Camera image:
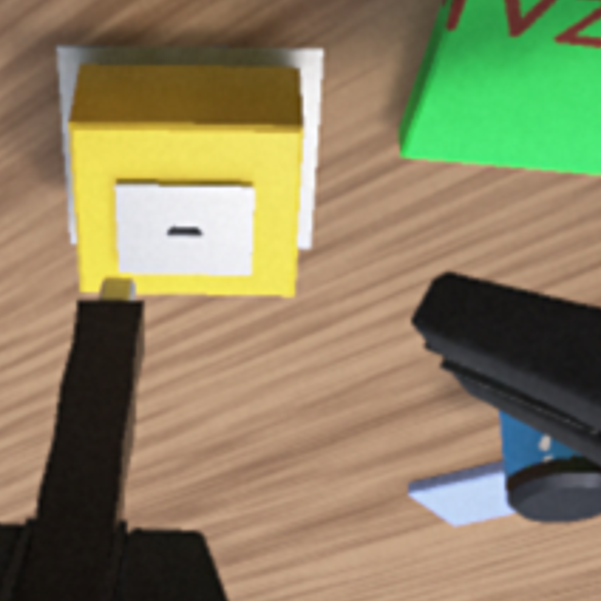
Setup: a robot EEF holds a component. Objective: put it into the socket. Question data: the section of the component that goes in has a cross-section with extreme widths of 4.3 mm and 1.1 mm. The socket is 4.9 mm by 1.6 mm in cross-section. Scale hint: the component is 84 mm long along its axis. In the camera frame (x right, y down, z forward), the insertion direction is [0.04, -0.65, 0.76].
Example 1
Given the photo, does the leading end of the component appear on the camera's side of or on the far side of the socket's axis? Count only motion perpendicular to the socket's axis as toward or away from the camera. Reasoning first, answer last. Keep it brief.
Tip at (118, 280), socket at (184, 231)
Gap along the axis ≈ 19.2 mm
Pushed straight in, it lands at (129, 185)
Its miss has a component of 41.5 px towards the camera
Scale that way ≈ 6.03 px/mm
Offset = 41.5 / 6.03 = 6.9 mm
So: camera's side
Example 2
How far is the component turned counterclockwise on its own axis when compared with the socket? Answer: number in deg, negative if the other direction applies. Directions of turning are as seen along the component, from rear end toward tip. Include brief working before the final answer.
Across its tip, its midline runs from (101, 280) to (135, 281)
Matched to the socket, that would run from (101, 280) to (135, 281)
So it's rolled about 0°
So: 0
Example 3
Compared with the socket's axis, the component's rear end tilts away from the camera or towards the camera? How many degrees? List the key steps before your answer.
If it were straight, the component would be seen about 41° from end-on
It's seen about 32° from end-on
Its rear end leans 41 - 32 = 9° towards the camera, so its tip points away from the camera
So: towards, 9°
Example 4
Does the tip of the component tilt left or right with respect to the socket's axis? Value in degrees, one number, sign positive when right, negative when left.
1
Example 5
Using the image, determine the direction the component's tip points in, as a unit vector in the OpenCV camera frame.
[0.05, -0.53, 0.85]
